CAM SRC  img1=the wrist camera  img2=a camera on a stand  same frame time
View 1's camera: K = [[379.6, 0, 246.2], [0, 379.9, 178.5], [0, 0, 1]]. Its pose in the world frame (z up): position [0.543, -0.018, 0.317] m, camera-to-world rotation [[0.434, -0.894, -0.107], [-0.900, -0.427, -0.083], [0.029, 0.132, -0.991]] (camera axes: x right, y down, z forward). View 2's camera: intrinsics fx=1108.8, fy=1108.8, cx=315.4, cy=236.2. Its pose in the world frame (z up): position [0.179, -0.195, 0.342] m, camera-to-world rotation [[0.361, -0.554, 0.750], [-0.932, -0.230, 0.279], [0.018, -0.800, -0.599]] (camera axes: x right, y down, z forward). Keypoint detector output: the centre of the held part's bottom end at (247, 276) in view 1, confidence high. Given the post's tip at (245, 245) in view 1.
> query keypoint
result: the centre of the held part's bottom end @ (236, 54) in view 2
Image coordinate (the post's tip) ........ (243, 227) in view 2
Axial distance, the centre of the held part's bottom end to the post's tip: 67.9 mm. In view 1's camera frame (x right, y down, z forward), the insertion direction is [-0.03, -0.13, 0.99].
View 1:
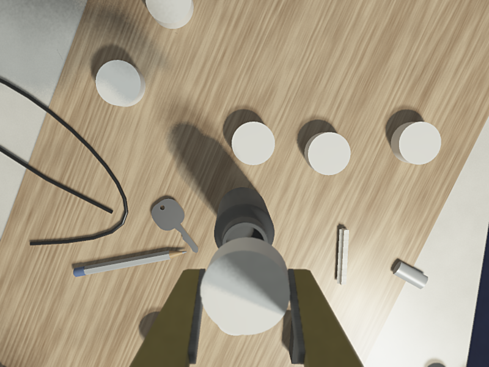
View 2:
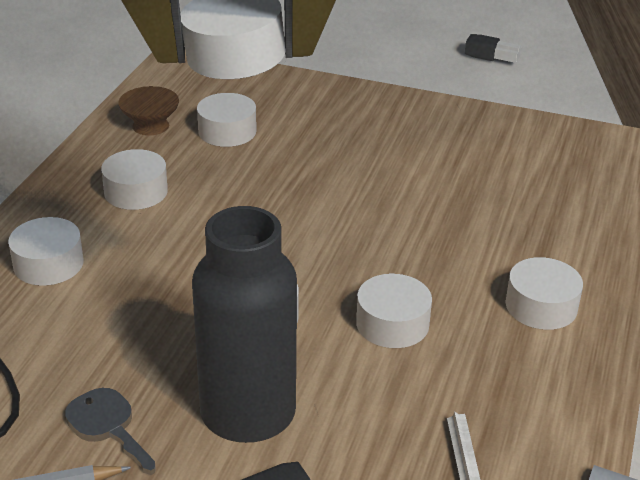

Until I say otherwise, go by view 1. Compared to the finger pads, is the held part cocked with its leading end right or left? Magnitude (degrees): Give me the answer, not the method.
Right, 4 degrees
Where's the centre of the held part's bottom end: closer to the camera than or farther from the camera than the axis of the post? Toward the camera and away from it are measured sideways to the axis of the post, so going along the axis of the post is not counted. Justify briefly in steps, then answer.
View 1: leading end at (247, 276), post at (245, 245)
View 2: leading end at (236, 54), post at (243, 227)
Let g be the gap along the axis, d the offset away from view 1's camera, and s the offset to the right in view 1
s ≈ -0.1 mm
In view 1 it looks 12.9 mm out along the axis: 0.3 g + 0.95 d = 12.9
In view 2 it looks 59.3 mm out along the axis: 0.81 g - 0.59 d + 0.05 s = 59.3
Solving: g = 67.6 mm, d = -7.8 mm
=> Closer
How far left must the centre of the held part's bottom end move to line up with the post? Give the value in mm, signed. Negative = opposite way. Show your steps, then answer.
Leading end at (247, 276), post at (245, 245)
Gap along the axis ≈ 67.9 mm
Pushed straight on, it lands at (244, 232)
Its miss has a component of 0.1 px left
Scale that way ≈ 1.66 px/mm
Offset = 0.1 / 1.66 = 0.1 mm
=> -0.1
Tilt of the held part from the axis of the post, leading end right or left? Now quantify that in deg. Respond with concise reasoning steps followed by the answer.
Leading end at (247, 276)
10 mm back along its center line: (246, 286)
If it were straight, that would be at (248, 285)
The difference has a component of 2.4 px left
At about 2.52 px/mm, that's 2.4 / 2.52 = 1.0 mm
Its rear end leans asin(1.0 / 10) = 6° that way, so its leading end points right
=> Right, 6 degrees
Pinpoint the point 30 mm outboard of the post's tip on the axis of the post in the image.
(246, 262)
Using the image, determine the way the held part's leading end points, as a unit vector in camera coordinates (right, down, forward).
[0.06, -0.15, 0.99]
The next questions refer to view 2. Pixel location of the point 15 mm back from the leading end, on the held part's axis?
(231, 14)
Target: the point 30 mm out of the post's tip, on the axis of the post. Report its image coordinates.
(241, 159)
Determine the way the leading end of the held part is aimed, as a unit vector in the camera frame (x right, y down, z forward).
[0.07, 0.78, 0.62]
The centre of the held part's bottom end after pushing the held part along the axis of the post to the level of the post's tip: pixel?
(240, 214)
